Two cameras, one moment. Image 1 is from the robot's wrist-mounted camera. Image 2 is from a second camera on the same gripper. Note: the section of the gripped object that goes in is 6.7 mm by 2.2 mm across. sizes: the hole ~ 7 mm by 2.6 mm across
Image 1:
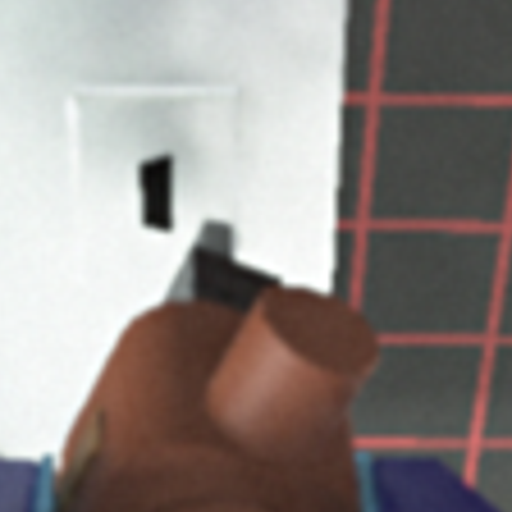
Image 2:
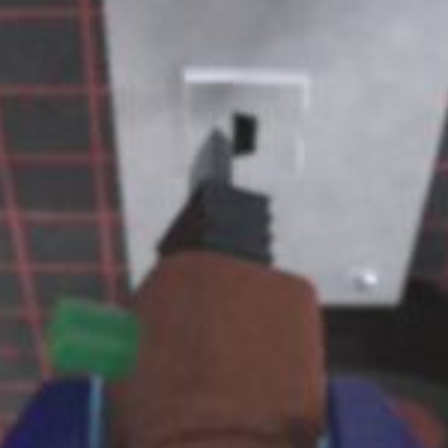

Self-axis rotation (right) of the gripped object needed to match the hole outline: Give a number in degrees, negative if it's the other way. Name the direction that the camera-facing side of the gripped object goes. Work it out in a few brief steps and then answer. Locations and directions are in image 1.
Across its tip, its midline runs from (193, 237) to (212, 244)
Matched to the hole, that would run from (192, 240) to (213, 240)
So it's rolled about 24° right
Answer: -24

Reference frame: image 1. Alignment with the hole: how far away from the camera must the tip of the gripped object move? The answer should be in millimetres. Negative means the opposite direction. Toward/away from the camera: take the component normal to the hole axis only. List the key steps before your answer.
Image 1: tip at (202, 240), hole at (156, 195)
Image 2: tip at (211, 143), hole at (244, 135)
Let g be the gap along the axis, d the offset away from image 1's camera, and s the offset to the right in image 1
s ≈ 3.3 mm
In image 1 it looks 3.2 mm out along the axis: 0.56 g + 0.83 d - 0.02 s = 3.2
In image 2 it looks 0.7 mm out along the axis: 0.75 g - 0.66 d - 0.03 s = 0.7
Solving: g = 2.8 mm, d = 2.0 mm
Answer: -2.0

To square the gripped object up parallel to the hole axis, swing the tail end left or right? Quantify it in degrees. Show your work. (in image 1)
Tip at (202, 240)
20 mm back along its center line: (202, 426)
If it were straight, that would be at (205, 427)
The difference has a component of 2.9 px left
At about 15.98 px/mm, that's 2.9 / 15.98 = 0.2 mm
Its tail end leans asin(0.2 / 20) = 1° that way, so its tip points right
Answer: 1 degree right
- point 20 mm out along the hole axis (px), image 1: (152, 374)
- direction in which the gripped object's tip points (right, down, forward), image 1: [0.00, -0.62, 0.78]
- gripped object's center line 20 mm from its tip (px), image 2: (211, 319)
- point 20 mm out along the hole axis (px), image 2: (246, 304)
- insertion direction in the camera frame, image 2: [0.01, -0.84, 0.54]
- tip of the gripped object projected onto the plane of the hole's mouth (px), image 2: (211, 121)
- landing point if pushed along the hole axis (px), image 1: (202, 218)

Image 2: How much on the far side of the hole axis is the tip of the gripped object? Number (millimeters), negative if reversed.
-2.1

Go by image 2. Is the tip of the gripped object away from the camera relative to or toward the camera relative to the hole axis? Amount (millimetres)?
2.1 mm toward
